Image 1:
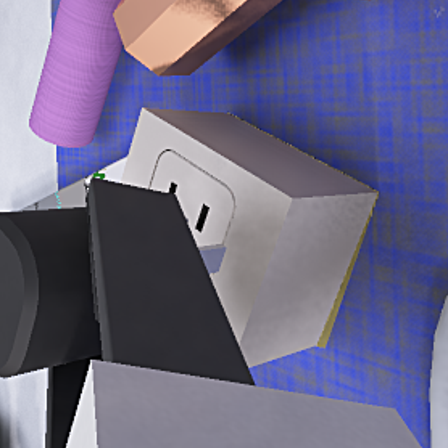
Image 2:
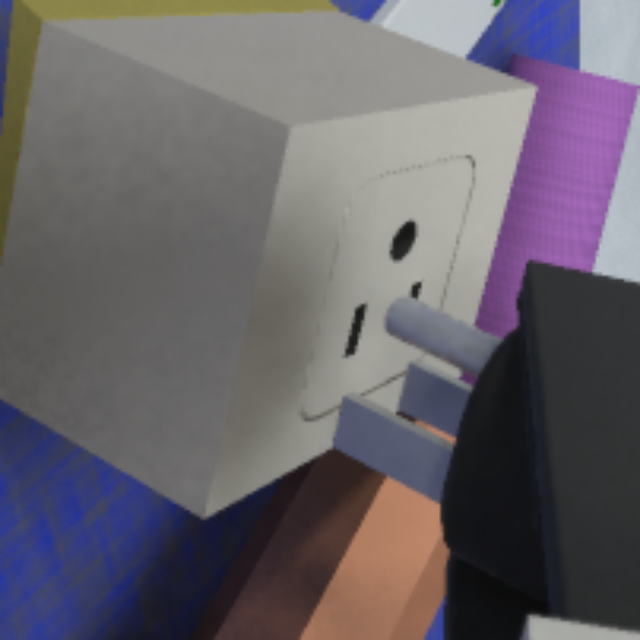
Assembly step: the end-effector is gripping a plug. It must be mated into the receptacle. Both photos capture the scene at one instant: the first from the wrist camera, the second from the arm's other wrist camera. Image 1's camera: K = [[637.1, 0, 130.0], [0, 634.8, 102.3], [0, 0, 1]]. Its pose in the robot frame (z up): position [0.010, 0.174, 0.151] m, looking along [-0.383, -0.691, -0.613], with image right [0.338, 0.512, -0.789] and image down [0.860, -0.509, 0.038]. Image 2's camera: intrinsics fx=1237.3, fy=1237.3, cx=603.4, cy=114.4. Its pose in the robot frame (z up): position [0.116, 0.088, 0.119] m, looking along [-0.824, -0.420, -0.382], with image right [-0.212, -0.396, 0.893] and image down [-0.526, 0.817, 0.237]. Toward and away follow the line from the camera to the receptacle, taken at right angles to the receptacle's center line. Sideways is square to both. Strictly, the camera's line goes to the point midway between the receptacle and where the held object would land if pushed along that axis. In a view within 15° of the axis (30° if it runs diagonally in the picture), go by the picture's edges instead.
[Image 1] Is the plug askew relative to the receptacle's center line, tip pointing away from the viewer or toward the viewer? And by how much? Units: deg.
0°

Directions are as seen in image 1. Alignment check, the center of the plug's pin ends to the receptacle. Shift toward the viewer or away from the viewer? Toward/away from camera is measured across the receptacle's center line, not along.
Away

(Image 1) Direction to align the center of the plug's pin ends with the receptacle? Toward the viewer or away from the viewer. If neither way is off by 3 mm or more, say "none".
Away

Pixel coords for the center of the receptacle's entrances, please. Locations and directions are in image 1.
[180, 223]

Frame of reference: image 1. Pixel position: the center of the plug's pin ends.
[195, 262]

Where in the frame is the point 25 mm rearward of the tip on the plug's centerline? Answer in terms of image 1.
[111, 276]

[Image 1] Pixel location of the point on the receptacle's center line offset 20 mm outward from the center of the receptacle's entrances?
[121, 229]

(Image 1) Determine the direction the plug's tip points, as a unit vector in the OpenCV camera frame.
[0.77, 0.05, 0.64]

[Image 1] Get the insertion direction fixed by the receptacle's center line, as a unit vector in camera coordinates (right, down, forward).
[0.77, 0.05, 0.64]

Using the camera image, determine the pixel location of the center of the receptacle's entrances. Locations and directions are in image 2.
[393, 282]

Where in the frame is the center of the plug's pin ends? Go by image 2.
[383, 359]

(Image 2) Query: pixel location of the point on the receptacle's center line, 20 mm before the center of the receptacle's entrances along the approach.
[523, 343]

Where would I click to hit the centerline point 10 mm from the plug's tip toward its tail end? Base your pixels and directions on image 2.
[456, 395]

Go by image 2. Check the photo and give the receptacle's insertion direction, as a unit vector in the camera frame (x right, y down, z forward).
[-0.87, -0.33, 0.36]

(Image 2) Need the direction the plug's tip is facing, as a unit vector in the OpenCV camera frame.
[-0.87, -0.33, 0.36]

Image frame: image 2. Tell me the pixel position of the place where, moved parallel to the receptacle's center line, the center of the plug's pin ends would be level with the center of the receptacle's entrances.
[305, 320]

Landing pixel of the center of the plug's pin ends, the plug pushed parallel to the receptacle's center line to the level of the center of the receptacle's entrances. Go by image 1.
[228, 257]
